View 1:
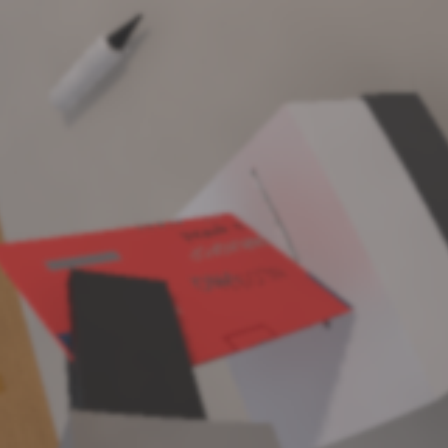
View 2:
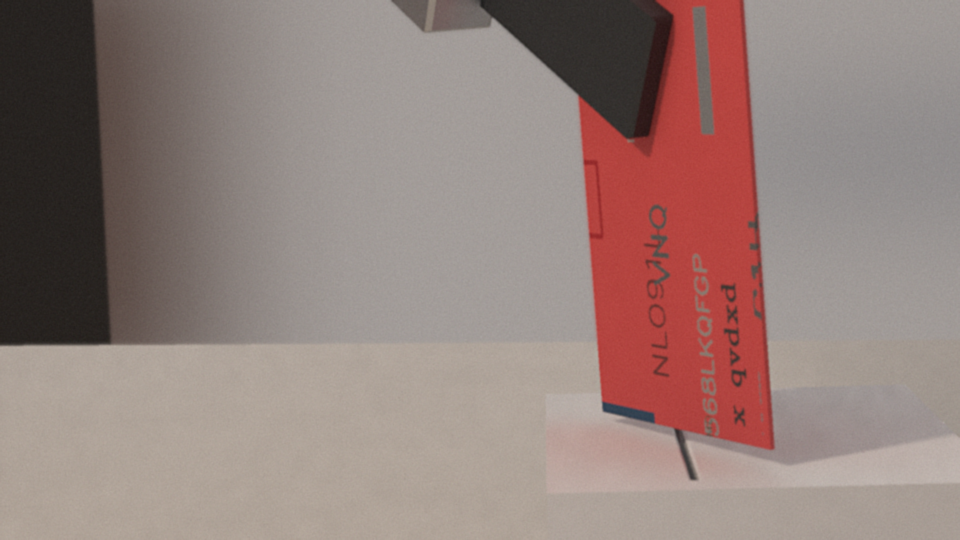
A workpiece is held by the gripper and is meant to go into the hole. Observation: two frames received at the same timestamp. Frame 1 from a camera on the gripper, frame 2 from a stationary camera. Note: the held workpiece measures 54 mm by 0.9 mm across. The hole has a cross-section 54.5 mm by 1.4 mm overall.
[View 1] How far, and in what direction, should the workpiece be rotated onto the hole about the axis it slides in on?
30 degrees clockwise

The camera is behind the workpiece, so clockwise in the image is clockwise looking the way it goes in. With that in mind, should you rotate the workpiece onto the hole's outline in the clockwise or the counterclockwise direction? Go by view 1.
Rotate it in the clockwise direction.

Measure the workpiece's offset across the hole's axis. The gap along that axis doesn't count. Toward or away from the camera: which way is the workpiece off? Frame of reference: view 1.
Toward the camera

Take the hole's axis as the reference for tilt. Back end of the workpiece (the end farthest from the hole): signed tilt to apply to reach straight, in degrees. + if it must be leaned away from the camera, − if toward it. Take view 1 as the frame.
3°

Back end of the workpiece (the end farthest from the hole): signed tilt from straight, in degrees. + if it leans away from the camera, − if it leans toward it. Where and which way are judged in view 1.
-3°

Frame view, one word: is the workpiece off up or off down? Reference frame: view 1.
down

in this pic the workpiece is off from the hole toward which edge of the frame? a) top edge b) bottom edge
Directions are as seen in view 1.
b

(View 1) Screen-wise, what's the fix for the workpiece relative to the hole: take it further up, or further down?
Take it further up on the screen.
